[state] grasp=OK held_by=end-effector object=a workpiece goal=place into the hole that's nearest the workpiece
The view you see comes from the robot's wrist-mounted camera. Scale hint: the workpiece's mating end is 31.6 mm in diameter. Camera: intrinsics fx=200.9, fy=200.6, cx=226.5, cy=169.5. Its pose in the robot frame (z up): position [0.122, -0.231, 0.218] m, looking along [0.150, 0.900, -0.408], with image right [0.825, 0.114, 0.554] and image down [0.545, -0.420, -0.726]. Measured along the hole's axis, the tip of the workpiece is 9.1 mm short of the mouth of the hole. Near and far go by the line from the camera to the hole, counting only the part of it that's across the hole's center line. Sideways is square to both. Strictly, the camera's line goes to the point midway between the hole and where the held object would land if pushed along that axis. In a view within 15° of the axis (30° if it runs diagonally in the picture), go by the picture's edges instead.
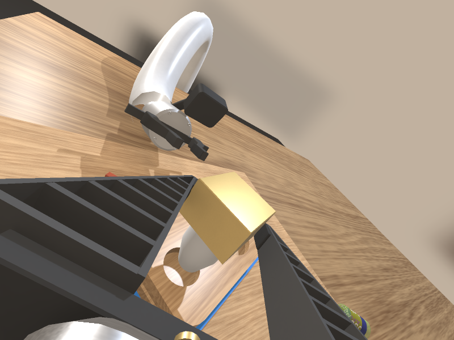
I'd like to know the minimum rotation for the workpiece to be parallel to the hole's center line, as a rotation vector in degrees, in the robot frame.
[1, 2, 0]
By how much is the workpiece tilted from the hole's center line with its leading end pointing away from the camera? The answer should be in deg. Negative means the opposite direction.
0
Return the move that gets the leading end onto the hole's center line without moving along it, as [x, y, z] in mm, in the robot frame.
[-1.6, 0.0, 0.0]
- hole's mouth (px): [182, 265]
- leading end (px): [189, 260]
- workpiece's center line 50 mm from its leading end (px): [223, 218]
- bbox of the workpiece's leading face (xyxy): [178, 249, 200, 272]
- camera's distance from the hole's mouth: 18.1 cm
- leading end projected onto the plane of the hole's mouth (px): [184, 266]
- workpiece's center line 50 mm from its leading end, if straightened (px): [224, 220]
